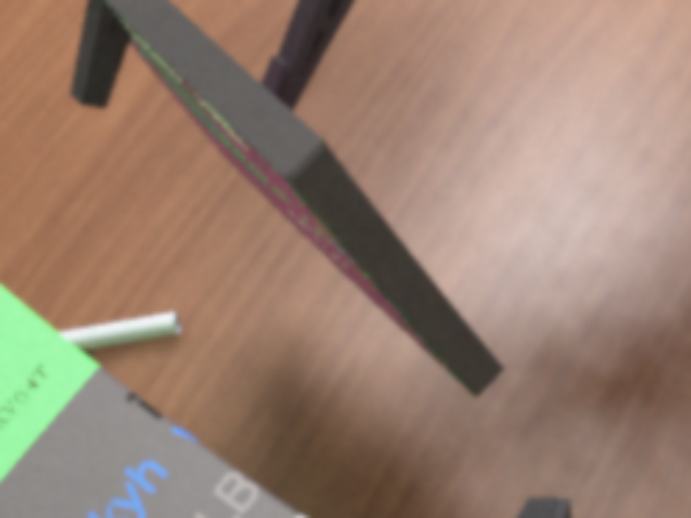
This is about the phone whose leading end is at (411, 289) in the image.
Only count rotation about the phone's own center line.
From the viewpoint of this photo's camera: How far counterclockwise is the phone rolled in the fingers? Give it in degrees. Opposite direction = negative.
-31
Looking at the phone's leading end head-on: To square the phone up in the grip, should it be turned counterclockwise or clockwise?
counterclockwise
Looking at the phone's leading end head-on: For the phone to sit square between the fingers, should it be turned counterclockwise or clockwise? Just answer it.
counterclockwise
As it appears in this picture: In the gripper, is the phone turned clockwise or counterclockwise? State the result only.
clockwise
